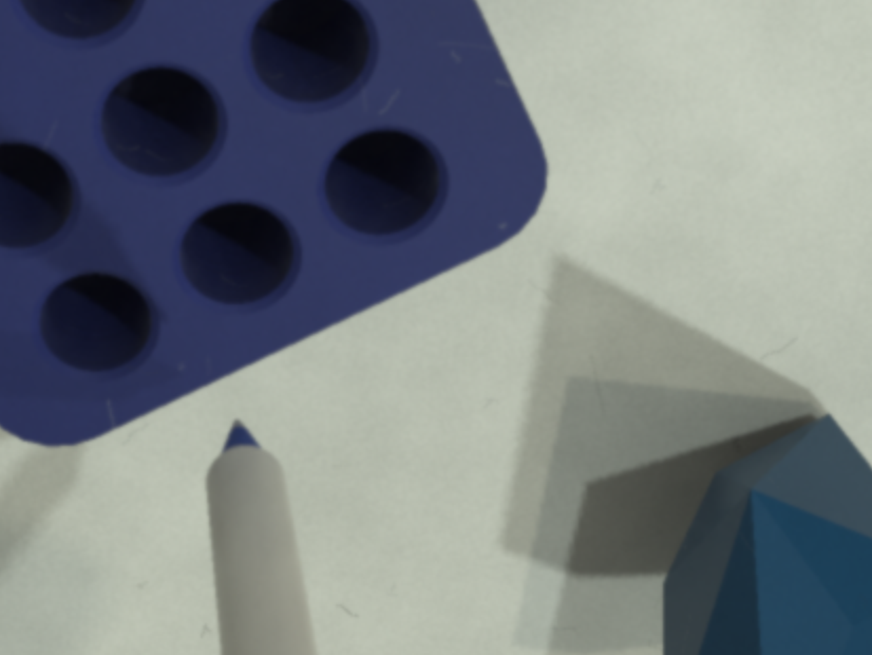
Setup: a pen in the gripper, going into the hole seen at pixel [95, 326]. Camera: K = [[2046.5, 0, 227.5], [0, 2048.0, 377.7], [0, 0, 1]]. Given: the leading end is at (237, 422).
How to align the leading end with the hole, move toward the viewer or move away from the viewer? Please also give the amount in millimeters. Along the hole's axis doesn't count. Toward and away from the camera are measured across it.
6.5 mm toward
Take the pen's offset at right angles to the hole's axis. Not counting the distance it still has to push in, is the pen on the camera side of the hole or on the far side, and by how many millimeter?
On the far side, 6.5 mm.
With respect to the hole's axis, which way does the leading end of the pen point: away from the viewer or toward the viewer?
away
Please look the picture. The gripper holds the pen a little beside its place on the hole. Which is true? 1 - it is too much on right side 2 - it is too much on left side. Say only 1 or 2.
1
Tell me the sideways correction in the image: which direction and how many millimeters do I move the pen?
Left, 19.2 mm
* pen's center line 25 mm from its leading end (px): (247, 495)
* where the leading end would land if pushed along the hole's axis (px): (230, 359)
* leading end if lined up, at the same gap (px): (95, 388)
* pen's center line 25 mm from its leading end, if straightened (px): (248, 524)
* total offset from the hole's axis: 20.2 mm
